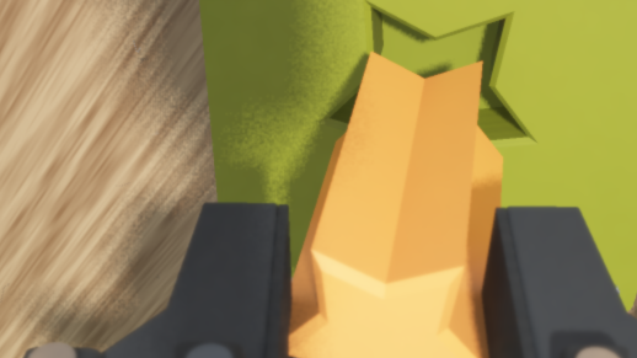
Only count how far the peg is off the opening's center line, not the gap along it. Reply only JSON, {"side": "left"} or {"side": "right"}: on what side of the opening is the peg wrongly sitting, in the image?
{"side": "left"}
